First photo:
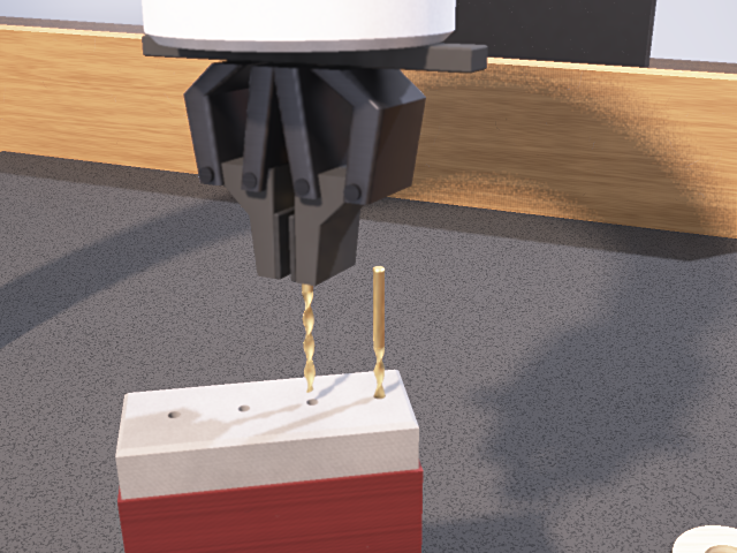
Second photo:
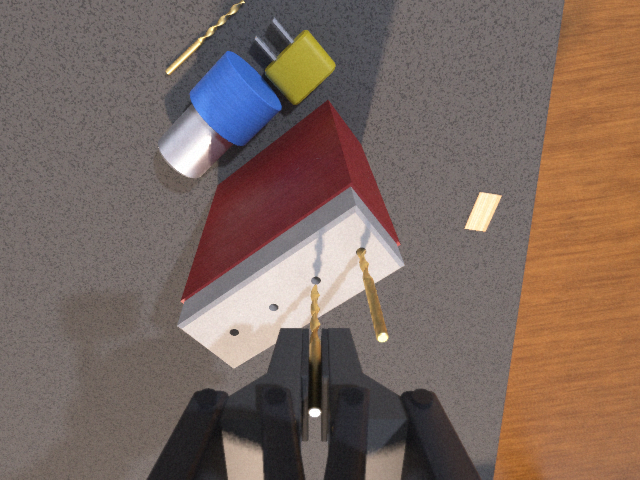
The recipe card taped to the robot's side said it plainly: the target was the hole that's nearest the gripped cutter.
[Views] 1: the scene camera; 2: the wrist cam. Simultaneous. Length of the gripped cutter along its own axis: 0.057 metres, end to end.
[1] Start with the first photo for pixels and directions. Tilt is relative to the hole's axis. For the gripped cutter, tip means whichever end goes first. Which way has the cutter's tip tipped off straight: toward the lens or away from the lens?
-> Toward the lens, by 6.9°.
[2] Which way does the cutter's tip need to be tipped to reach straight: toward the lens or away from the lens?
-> Away from the lens, by 6.9°.
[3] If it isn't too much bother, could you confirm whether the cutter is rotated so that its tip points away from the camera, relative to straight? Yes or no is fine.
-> No
